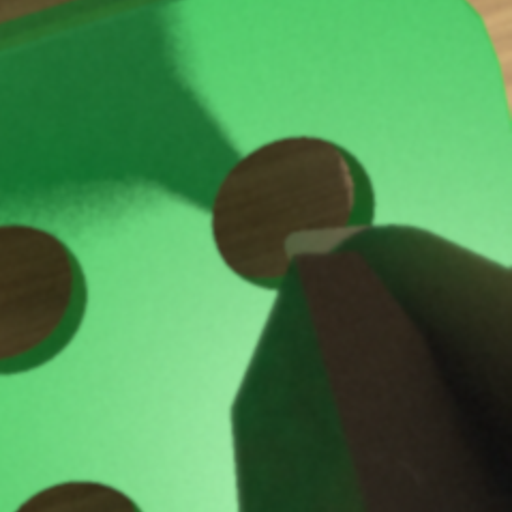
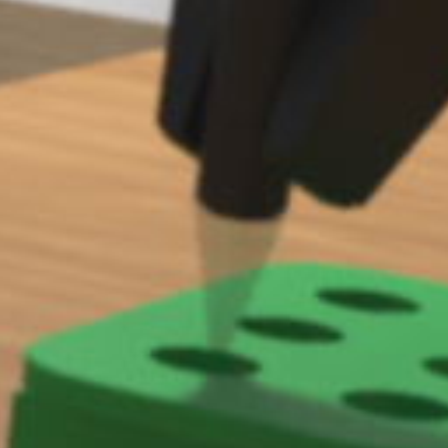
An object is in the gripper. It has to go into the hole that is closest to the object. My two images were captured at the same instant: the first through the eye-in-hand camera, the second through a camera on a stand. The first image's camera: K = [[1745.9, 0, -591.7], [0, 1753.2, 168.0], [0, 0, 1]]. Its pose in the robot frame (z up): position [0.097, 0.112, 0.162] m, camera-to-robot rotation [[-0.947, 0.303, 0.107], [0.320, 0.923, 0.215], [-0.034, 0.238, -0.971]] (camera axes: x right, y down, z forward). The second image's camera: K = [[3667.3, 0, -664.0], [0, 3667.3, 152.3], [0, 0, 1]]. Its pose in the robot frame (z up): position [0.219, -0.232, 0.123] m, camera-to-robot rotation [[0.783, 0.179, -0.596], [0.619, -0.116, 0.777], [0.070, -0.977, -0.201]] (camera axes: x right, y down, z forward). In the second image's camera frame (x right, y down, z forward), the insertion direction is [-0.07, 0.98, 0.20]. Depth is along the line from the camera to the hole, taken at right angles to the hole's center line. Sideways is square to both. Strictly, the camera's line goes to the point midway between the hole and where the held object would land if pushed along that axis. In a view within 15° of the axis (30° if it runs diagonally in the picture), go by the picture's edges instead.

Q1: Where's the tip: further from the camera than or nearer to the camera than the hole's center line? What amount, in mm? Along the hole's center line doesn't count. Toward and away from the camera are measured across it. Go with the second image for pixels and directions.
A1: further, 2 mm
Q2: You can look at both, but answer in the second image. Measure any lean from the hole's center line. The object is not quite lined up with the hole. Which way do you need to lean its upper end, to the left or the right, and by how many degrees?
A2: To the left, 2°
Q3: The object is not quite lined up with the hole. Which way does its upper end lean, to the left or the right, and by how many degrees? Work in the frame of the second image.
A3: To the right, 2°
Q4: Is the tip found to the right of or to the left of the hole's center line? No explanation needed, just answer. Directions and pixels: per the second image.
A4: right
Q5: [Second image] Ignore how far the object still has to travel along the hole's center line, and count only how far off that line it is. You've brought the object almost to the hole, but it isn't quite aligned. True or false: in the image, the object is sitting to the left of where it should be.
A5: False
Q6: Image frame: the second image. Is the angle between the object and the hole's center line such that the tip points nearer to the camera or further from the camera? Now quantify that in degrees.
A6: further, 7°
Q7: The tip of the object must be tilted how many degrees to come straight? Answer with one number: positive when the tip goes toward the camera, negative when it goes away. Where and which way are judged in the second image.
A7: +7°
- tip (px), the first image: (298, 244)
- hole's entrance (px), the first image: (293, 214)
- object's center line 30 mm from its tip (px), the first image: (462, 339)
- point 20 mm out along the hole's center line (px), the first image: (418, 287)
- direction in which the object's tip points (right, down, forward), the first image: [0.13, -0.17, 0.98]
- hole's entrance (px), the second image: (205, 360)
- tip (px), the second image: (218, 348)
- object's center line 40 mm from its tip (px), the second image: (267, 29)
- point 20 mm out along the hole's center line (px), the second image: (224, 198)
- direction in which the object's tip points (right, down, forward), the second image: [-0.06, 0.95, 0.32]
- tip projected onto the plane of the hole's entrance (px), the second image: (217, 359)
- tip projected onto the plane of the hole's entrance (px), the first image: (291, 240)
